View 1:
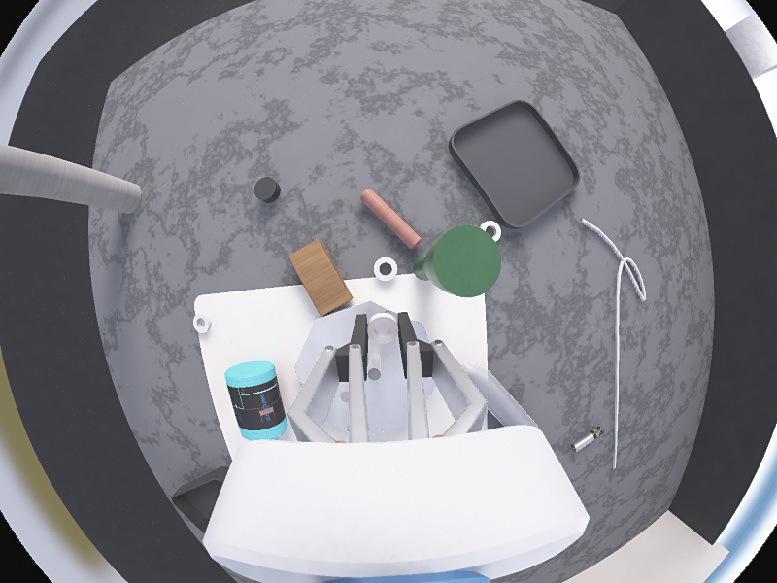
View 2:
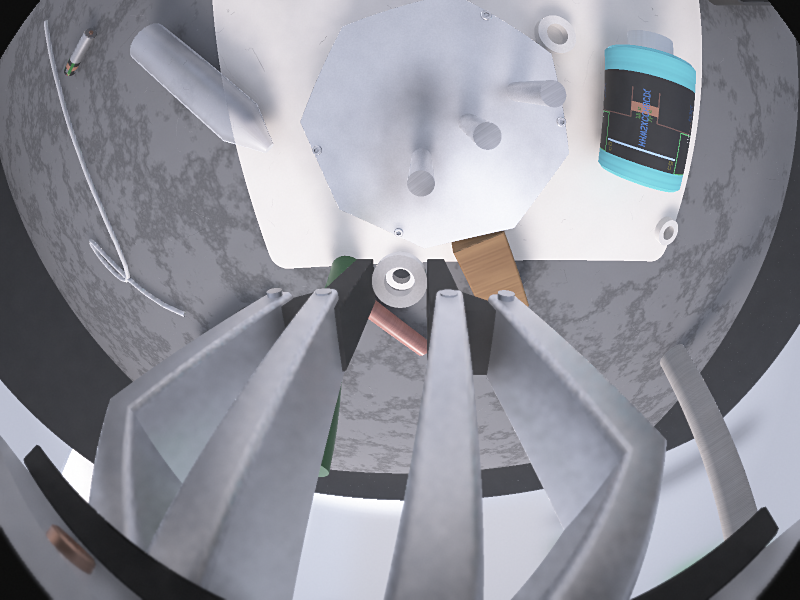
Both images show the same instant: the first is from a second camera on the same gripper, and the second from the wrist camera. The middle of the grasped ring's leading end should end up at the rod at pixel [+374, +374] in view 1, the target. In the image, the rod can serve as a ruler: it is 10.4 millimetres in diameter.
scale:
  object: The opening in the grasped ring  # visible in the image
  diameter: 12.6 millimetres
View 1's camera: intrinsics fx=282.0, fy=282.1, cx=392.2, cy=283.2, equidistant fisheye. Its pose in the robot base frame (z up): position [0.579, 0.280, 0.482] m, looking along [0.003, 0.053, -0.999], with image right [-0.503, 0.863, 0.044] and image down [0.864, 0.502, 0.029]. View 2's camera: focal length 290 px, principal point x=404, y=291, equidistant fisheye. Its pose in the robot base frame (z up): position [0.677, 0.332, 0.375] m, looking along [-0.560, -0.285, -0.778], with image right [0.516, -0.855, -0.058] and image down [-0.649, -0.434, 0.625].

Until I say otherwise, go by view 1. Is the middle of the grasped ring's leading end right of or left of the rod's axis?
right

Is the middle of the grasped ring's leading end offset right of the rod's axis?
yes

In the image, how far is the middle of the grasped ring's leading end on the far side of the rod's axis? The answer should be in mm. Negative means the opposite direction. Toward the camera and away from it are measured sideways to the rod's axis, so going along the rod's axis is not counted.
-40.4

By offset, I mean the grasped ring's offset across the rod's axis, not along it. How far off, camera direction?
40.4 mm too close to the camera.

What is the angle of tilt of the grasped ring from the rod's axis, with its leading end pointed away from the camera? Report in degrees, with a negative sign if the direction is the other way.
-18

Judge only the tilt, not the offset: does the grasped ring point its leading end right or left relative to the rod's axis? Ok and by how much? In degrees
1° left

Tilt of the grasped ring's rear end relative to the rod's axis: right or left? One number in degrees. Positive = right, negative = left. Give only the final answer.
1
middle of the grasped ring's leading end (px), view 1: x=382, y=326
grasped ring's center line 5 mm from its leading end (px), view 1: x=382, y=329
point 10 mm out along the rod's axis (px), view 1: x=374, y=378
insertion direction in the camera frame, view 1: [-0.04, -0.03, 1.00]
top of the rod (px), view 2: x=421, y=183
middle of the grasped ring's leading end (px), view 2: x=400, y=277
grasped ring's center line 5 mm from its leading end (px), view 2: x=399, y=281
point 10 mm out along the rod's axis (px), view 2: x=420, y=192
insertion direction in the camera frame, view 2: [0.06, -0.63, 0.78]
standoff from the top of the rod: 4.9 mm
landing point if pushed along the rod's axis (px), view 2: x=401, y=270
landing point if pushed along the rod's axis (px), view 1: x=382, y=324

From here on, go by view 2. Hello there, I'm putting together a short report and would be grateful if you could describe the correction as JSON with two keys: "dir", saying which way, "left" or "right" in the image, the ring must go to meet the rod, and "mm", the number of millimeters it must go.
{"dir": "right", "mm": 4.7}

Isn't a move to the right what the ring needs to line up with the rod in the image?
Yes
